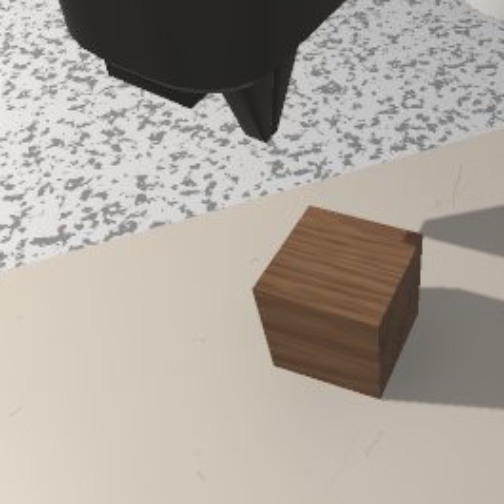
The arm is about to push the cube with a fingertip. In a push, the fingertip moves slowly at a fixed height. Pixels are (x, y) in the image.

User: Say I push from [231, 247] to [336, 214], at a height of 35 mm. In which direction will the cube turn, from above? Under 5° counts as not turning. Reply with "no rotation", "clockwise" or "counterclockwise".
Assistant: clockwise
